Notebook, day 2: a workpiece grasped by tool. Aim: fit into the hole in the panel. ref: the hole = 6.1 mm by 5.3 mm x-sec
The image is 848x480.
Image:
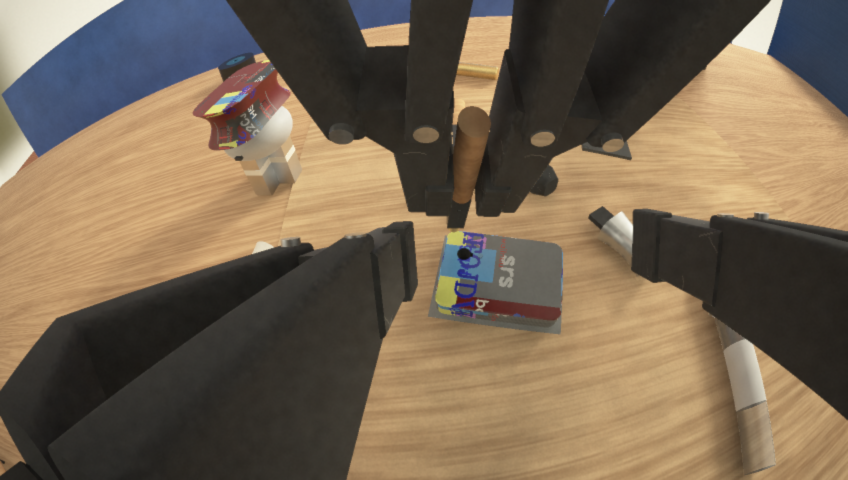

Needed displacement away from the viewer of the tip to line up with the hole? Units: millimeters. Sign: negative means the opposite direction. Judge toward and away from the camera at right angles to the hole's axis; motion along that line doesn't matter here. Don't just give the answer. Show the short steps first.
Tip at (453, 226), hole at (464, 253)
Gap along the axis ≈ 7.6 mm
Pushed straight in, it lands at (453, 237)
Its miss has a component of 16.3 px away from the viewer
Scale that way ≈ 2.24 px/mm
Offset = 16.3 / 2.24 = 7.3 mm
So: -7.3
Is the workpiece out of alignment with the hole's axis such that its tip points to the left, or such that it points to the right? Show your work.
Tip at (453, 226)
50 mm back along its center line: (469, 147)
If it were straight, that would be at (448, 117)
The difference has a component of 19.8 px to the right
At about 4.01 px/mm, that's 19.8 / 4.01 = 4.9 mm
Its rear end leans asin(4.9 / 50) = 6° that way, so its tip points to the left
So: left
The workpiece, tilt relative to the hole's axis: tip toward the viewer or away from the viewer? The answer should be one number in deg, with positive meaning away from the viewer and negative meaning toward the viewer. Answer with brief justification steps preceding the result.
If it were straight, the workpiece would be seen about 34° from end-on
It's seen about 23° from end-on
Its rear end leans 34 - 23 = 11° toward the viewer, so its tip points away from the viewer
So: 11
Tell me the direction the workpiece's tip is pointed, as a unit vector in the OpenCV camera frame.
[0.00, 0.35, 0.94]
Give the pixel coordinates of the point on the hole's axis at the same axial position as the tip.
(464, 243)
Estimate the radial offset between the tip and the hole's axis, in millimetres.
8.2 mm
